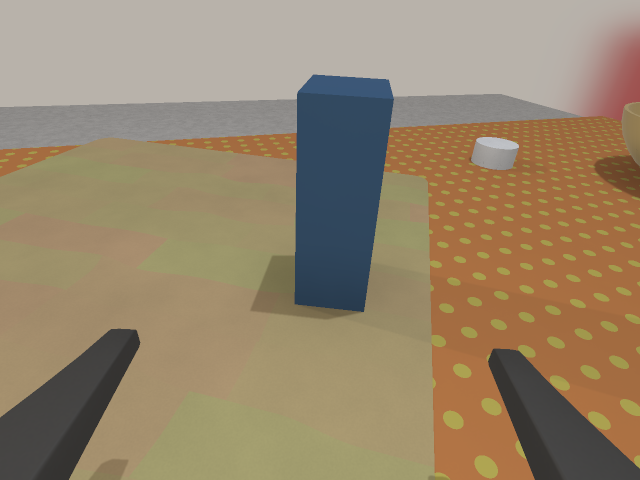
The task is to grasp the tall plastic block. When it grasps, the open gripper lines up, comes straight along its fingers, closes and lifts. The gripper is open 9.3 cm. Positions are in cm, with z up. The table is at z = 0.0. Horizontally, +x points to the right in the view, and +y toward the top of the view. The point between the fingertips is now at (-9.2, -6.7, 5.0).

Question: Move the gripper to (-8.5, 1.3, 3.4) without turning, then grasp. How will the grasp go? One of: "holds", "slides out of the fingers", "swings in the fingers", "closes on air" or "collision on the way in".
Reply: holds
